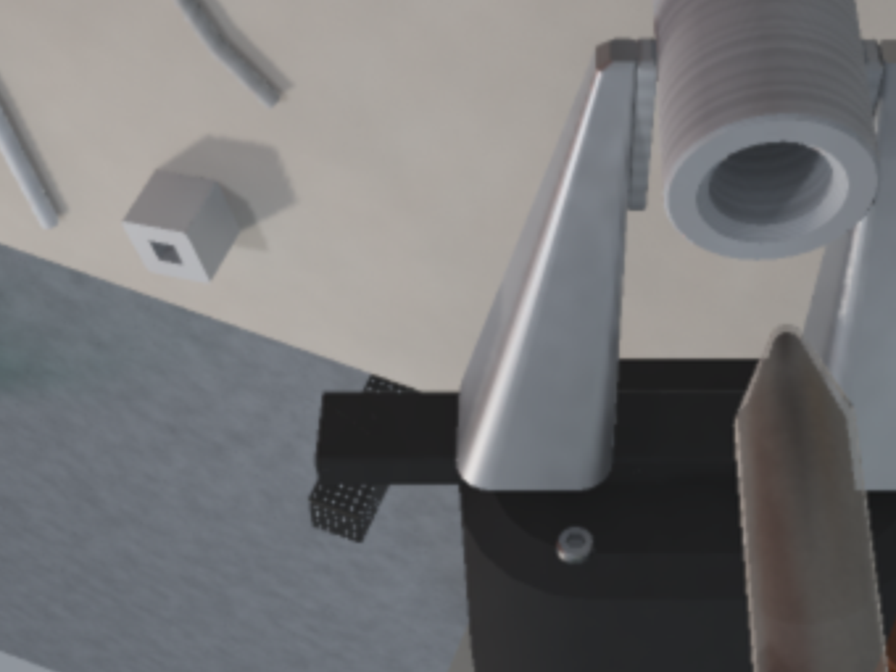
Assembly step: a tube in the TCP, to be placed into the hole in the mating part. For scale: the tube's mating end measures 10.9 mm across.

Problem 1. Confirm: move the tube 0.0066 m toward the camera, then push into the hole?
Yes. It's already straight, so go ahead.
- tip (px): (785, 332)
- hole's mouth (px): (771, 194)
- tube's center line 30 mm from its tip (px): (815, 624)
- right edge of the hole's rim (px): (834, 185)
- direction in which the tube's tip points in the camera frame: [0.00, -0.88, 0.48]
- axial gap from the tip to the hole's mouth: 0.0112 m
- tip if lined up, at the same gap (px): (781, 290)
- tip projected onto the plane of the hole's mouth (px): (776, 239)
